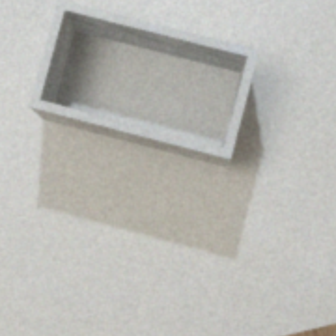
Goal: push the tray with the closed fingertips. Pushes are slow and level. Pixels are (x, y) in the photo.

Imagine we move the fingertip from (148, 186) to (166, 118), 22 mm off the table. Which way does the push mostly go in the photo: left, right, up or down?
up

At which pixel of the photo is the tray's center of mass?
(145, 88)

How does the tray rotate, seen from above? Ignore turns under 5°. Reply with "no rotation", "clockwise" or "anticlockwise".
anticlockwise
